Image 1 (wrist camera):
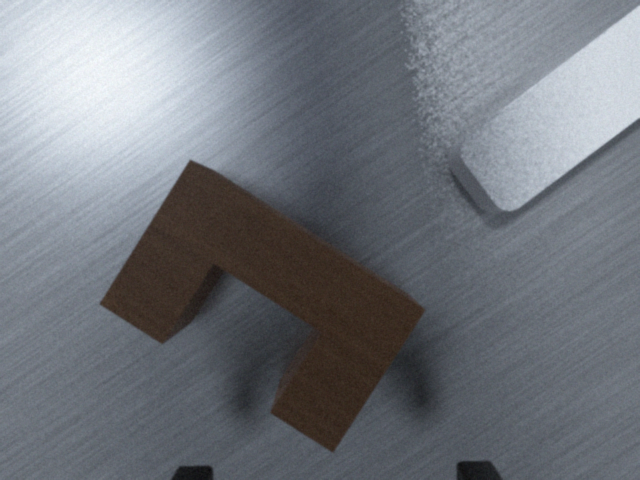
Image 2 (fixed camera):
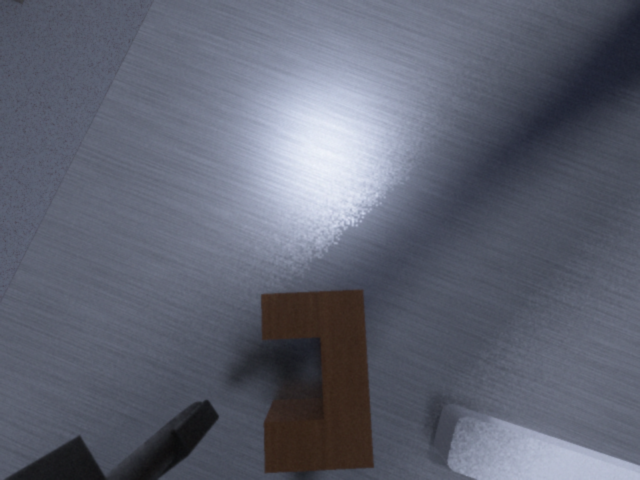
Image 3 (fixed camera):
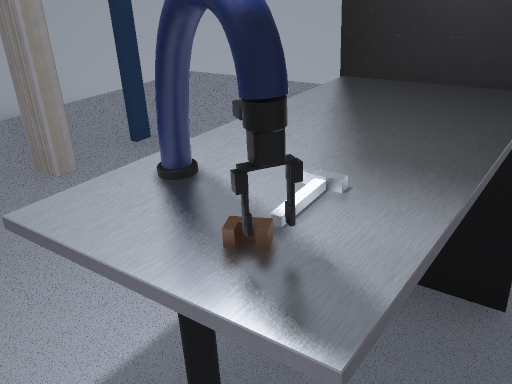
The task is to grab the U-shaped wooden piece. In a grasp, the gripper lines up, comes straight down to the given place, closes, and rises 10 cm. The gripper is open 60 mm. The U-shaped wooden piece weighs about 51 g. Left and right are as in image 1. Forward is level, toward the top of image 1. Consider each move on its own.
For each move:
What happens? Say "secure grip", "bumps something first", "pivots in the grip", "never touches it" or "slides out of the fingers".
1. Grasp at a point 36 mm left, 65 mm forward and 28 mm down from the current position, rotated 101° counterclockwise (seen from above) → secure grip
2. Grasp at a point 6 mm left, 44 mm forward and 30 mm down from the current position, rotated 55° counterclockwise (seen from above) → secure grip
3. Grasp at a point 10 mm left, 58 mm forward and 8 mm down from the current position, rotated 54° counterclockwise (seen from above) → never touches it
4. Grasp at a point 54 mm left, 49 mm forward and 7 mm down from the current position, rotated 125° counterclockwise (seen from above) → never touches it
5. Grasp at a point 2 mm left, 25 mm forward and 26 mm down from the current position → secure grip
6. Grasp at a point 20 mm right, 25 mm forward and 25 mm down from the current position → bumps something first
